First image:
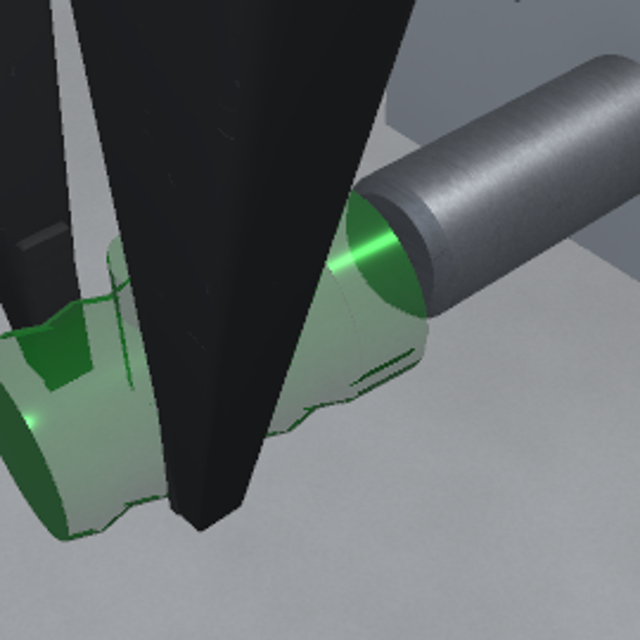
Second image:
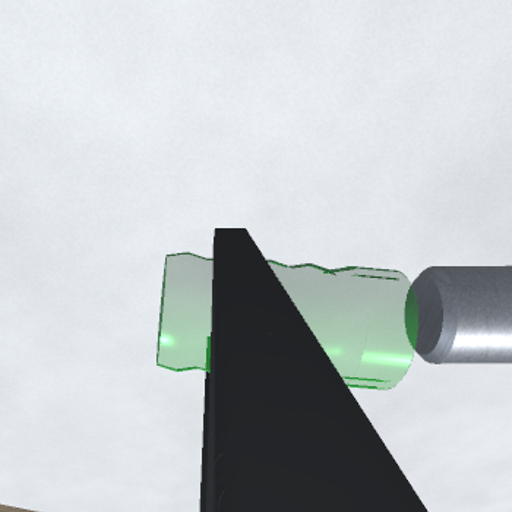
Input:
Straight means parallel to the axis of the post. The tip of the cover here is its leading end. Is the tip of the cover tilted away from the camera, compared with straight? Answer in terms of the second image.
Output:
Yes

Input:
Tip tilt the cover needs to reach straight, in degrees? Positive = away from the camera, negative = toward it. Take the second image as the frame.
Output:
-2°

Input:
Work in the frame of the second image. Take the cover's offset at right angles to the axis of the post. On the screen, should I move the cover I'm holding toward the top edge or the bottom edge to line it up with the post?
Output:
top

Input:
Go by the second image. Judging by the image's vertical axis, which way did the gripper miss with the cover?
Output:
Down

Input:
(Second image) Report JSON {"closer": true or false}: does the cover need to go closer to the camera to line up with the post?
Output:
{"closer": true}

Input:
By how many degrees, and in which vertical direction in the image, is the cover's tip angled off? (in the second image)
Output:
5° down

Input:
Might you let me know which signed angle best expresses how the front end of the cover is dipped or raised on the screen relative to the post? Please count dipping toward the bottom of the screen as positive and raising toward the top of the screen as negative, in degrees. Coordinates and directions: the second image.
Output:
+5°
